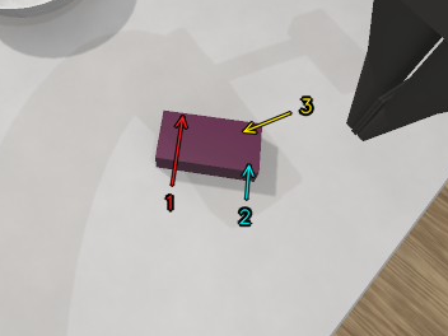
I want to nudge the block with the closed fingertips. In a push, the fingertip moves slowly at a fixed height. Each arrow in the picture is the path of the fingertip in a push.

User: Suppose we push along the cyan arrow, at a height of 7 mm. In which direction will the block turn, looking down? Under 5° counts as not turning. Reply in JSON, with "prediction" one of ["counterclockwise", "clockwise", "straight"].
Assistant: {"prediction": "counterclockwise"}
